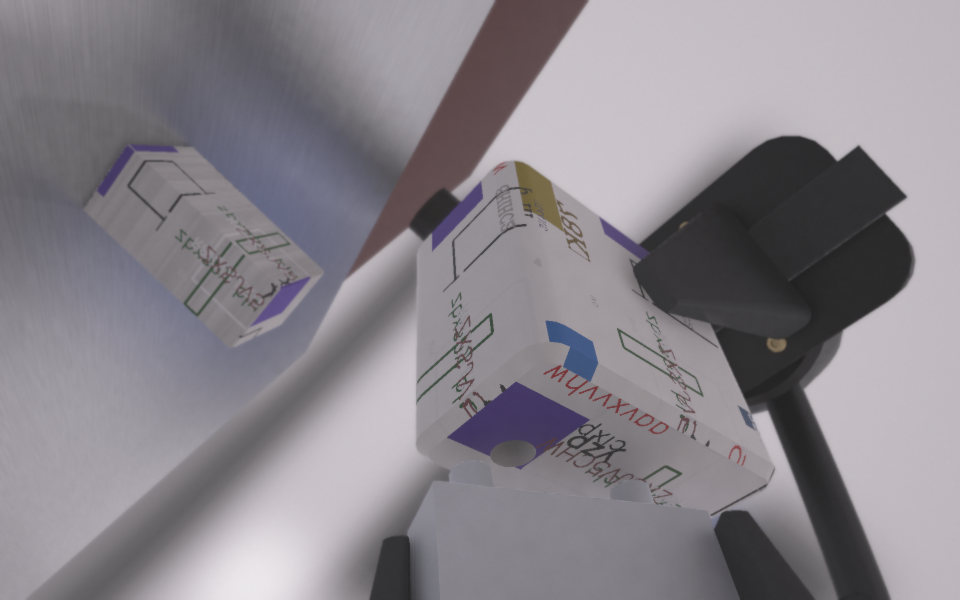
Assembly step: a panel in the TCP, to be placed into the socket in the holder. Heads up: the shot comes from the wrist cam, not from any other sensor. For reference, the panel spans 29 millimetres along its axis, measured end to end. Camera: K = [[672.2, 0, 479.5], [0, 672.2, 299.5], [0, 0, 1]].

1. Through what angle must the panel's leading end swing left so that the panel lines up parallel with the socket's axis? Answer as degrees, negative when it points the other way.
-2

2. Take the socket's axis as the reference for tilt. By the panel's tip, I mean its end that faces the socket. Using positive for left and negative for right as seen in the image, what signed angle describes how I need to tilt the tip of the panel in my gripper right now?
-2°

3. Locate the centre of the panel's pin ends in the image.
(552, 479)

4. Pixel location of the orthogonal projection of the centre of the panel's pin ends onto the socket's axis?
(577, 495)

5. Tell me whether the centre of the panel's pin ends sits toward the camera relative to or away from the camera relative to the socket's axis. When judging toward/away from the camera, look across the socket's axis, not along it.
Toward

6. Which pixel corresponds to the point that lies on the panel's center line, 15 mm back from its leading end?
(570, 567)

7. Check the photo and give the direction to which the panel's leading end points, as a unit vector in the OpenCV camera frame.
[-0.10, -0.66, 0.74]

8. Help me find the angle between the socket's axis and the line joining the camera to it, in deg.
58°

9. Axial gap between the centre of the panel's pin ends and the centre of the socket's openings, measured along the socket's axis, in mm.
3 mm

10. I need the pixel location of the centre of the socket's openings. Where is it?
(574, 481)

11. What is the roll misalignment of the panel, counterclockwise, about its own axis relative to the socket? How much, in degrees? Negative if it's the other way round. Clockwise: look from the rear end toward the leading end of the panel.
20

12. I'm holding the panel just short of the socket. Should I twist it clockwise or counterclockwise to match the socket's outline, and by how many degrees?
Clockwise, 20 degrees.

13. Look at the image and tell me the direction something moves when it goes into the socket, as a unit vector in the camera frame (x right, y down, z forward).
[-0.06, -0.67, 0.74]

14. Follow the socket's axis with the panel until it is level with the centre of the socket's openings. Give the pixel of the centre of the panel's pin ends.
(549, 465)

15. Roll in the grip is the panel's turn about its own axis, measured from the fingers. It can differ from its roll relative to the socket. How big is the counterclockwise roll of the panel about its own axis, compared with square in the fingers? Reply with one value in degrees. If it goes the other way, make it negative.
-19

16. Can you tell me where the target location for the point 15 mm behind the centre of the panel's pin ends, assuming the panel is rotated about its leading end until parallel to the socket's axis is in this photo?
(566, 567)

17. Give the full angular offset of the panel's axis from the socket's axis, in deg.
2°
